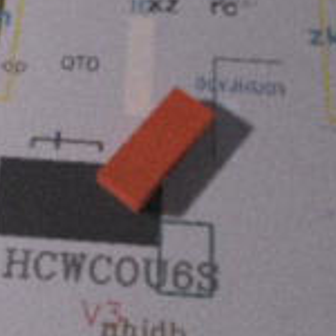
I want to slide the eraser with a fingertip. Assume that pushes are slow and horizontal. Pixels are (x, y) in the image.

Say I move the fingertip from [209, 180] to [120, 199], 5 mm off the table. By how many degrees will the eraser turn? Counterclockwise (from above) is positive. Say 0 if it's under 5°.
-26
